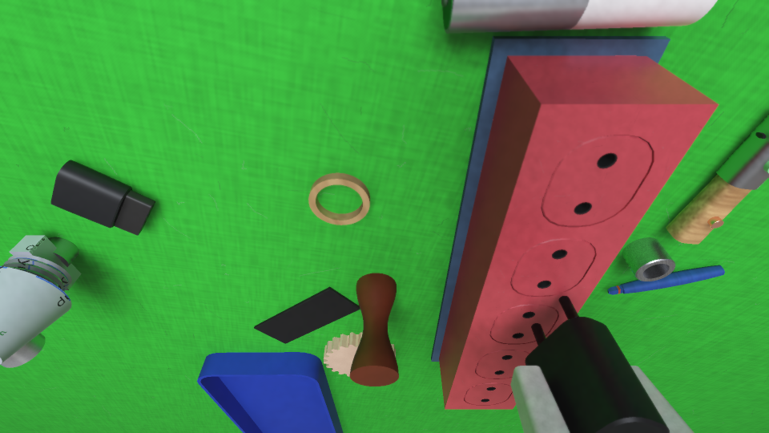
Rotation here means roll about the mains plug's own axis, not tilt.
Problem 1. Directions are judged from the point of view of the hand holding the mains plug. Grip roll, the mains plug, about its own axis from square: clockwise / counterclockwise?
clockwise
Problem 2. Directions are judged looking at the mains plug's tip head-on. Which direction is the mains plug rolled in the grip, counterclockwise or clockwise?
counterclockwise
